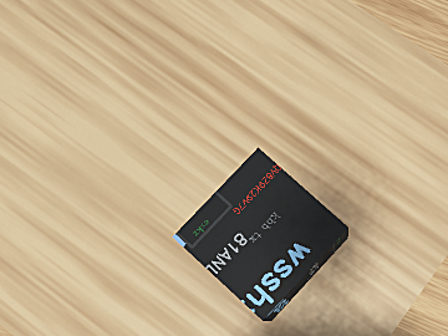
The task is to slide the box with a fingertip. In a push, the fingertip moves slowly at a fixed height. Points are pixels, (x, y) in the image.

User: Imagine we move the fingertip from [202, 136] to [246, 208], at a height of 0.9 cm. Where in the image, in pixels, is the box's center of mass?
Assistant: [265, 237]

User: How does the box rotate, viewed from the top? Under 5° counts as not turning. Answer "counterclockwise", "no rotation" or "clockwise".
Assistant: no rotation
